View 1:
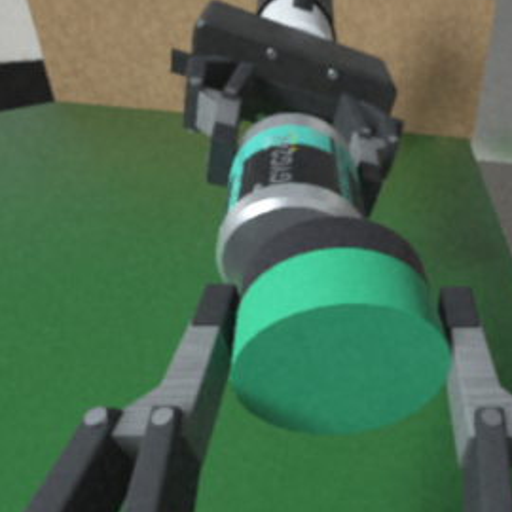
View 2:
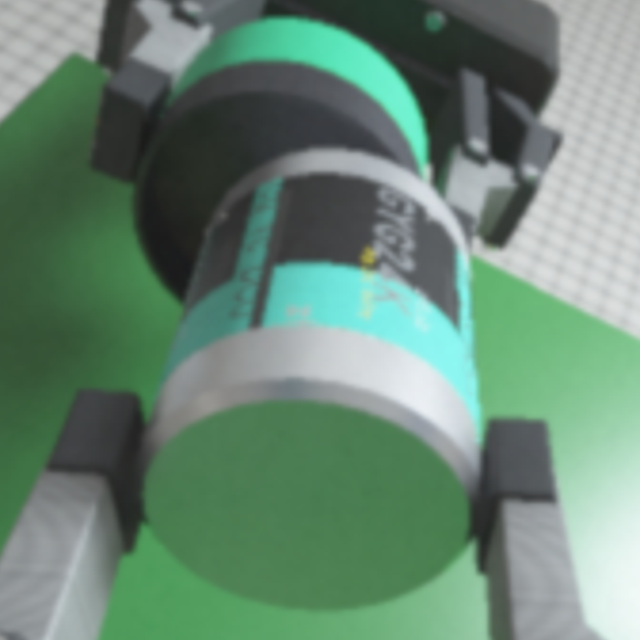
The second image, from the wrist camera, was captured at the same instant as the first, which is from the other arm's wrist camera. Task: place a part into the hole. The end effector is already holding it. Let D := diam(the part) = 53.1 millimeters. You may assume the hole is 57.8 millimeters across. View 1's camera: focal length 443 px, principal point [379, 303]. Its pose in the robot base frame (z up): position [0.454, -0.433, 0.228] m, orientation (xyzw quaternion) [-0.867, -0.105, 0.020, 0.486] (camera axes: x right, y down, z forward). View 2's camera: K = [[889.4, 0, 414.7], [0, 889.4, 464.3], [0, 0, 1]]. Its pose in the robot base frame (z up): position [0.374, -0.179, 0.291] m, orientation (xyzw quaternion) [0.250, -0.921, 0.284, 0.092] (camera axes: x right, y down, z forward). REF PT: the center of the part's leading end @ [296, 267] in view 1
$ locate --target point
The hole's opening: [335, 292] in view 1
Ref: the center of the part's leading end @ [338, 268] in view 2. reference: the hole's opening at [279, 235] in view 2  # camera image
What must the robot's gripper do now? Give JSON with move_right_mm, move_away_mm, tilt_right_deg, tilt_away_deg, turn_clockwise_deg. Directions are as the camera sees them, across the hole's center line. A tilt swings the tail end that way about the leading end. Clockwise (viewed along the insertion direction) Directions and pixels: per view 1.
{"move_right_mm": 12.7, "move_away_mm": 3.4, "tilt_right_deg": 0, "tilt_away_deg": 0, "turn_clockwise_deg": 0}
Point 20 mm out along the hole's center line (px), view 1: [332, 255]
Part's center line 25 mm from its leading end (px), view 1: [296, 225]
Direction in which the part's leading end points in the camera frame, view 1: [0.14, 0.70, -0.70]
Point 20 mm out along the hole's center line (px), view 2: [268, 290]
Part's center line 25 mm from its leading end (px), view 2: [329, 345]
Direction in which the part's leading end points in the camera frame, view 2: [0.01, -0.72, 0.69]
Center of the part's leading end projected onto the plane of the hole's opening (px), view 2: [342, 241]
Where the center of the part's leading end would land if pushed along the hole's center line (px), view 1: [297, 287]
